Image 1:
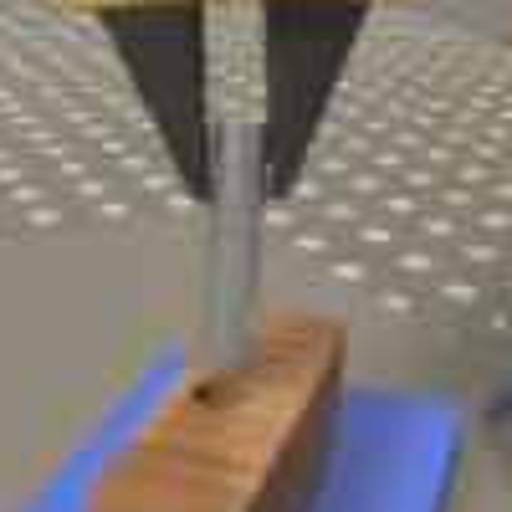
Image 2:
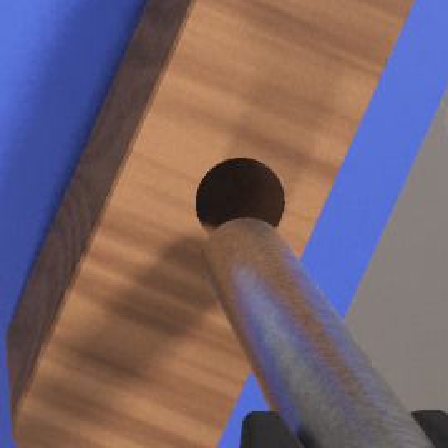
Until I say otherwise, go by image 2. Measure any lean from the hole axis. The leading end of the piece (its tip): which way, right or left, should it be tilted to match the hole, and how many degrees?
Left, 2.4°

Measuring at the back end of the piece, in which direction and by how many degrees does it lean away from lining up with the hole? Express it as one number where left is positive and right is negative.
+2.4°

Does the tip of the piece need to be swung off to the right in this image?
No.

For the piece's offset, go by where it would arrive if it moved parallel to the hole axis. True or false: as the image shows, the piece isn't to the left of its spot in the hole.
False

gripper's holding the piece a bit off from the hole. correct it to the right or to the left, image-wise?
to the right

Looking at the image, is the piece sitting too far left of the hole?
Yes

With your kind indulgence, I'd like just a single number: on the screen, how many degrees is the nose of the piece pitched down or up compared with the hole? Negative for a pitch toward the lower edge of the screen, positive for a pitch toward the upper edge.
+11.4°

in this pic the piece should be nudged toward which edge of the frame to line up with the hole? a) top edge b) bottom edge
a
